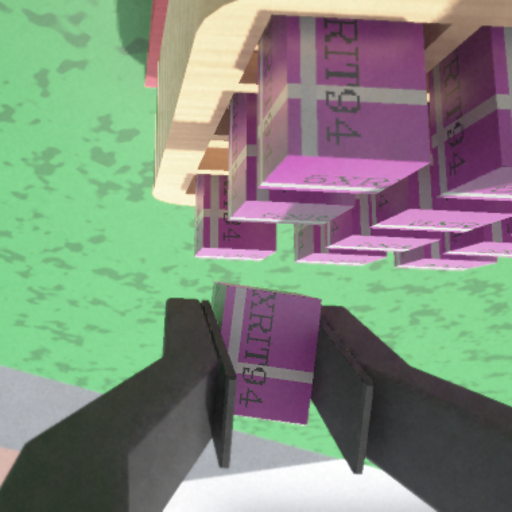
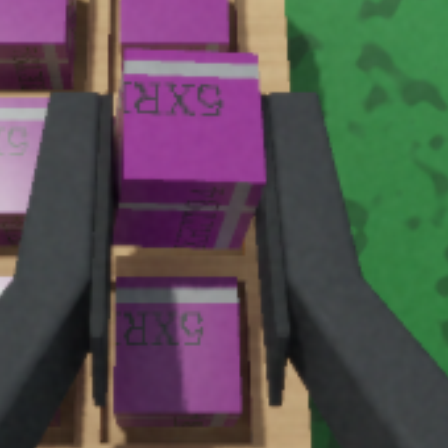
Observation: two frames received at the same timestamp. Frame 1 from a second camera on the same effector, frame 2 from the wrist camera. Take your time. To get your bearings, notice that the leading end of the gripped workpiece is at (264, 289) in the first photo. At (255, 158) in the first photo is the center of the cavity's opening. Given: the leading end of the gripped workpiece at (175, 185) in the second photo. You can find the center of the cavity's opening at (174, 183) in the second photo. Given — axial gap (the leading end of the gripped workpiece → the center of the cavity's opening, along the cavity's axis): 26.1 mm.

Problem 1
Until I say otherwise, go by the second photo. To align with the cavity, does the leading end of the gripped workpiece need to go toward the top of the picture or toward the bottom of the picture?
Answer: up

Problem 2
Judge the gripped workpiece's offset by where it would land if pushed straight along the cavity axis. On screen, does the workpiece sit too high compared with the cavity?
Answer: No

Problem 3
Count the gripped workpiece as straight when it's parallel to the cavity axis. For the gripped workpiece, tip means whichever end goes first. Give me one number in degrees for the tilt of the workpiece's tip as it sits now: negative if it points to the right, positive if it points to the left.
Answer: +5°

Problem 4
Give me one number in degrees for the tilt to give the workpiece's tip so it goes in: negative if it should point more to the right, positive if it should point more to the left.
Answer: -5°

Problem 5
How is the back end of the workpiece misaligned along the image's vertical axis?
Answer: Tilted up

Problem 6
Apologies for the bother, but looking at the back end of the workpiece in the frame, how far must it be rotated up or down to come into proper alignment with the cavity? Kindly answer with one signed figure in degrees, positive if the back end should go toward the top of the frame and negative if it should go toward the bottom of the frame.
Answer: -8°

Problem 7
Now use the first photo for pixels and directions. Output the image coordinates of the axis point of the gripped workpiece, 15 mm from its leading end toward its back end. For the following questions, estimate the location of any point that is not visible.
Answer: (253, 374)

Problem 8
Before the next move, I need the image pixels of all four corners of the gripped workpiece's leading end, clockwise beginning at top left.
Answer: (213, 280), (297, 292), (321, 299), (226, 285)

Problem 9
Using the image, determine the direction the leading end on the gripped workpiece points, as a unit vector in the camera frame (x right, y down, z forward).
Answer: [0.14, -0.99, 0.09]

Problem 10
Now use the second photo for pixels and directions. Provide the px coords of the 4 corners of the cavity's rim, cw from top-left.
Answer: (106, 115), (240, 115), (245, 256), (103, 256)

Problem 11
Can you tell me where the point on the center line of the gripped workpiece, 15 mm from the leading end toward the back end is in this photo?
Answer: (187, 134)

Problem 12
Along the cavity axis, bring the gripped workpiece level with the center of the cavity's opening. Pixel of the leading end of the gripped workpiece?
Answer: (172, 231)

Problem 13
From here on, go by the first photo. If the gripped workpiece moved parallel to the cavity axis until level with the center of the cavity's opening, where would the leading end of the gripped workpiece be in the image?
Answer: (264, 148)

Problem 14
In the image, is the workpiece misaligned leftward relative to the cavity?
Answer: No

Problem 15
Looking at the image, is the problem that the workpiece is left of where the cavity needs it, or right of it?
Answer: It's right of it.

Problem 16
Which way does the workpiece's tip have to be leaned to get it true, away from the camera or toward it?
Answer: Away

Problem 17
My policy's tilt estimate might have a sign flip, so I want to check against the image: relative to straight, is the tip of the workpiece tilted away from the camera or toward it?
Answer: The tip is tilted toward the camera.
